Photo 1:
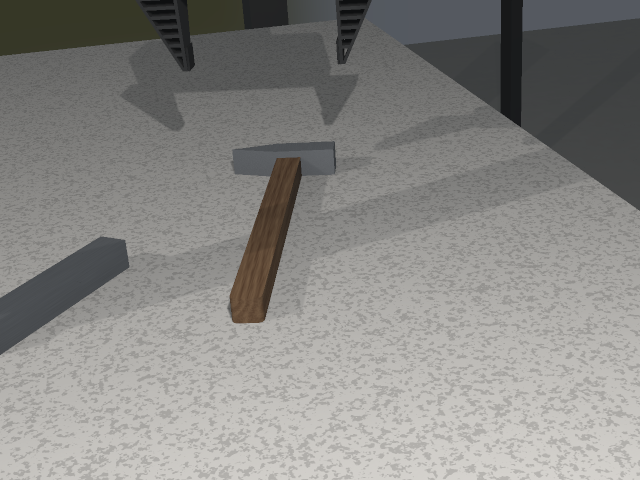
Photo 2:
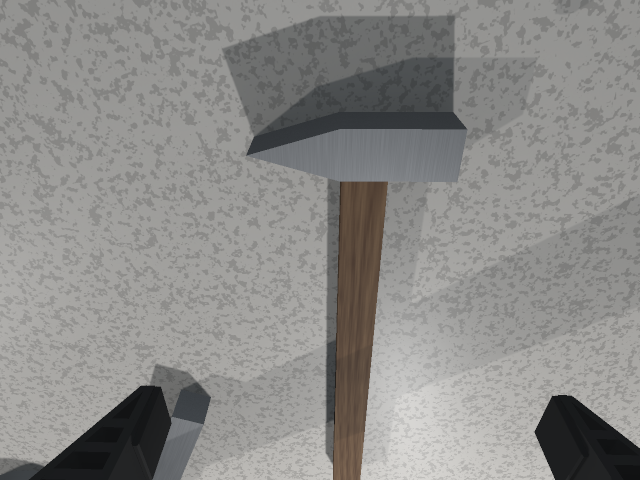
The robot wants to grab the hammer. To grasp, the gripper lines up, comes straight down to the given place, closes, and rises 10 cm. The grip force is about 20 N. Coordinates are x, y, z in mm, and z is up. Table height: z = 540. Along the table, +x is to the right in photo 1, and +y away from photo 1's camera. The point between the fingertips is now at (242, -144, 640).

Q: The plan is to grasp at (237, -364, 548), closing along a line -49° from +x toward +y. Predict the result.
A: A finger catches its edge, and pushes it aside.
